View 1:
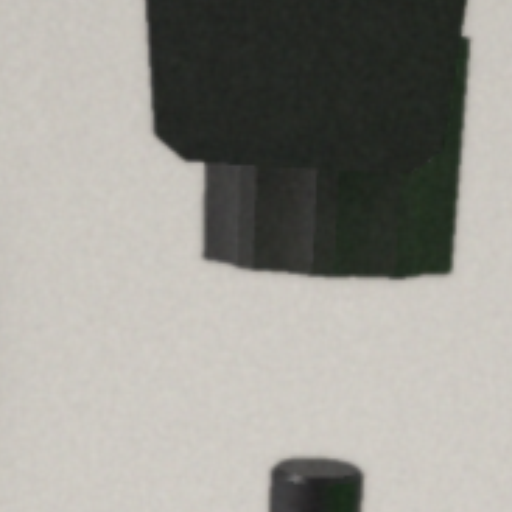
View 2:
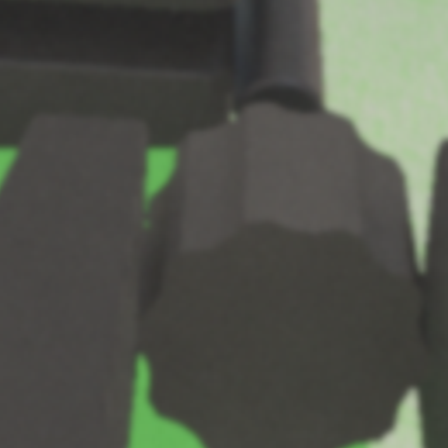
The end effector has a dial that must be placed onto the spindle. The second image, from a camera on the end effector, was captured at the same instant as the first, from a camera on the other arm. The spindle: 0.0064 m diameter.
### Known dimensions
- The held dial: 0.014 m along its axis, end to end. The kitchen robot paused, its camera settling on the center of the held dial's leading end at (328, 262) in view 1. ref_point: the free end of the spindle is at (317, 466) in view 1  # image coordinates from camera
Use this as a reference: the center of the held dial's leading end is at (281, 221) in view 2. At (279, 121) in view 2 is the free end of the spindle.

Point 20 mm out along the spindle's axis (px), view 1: (333, 157)
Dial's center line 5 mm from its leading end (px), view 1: (332, 181)
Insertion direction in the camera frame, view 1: [-0.05, 0.94, 0.35]
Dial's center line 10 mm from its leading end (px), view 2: (282, 311)
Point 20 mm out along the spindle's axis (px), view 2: (282, 278)
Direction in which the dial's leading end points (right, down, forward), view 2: [-0.01, -0.43, 0.90]
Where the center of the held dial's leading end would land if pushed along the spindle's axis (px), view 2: (279, 121)
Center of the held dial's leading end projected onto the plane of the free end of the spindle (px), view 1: (317, 466)
